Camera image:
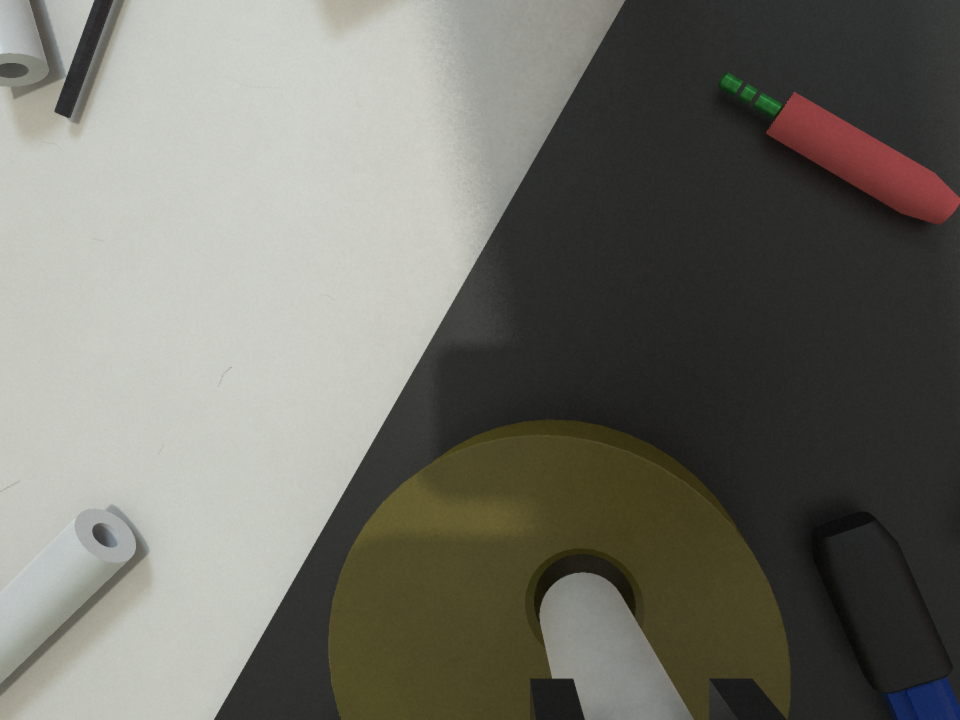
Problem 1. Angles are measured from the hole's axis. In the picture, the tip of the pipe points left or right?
left
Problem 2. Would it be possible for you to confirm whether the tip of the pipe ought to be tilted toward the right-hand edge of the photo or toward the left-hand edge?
It ought to be tilted toward the right-hand edge.
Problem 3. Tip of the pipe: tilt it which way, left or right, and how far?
10.2° to the right
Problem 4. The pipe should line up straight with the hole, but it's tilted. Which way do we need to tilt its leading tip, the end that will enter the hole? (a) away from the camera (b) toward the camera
b
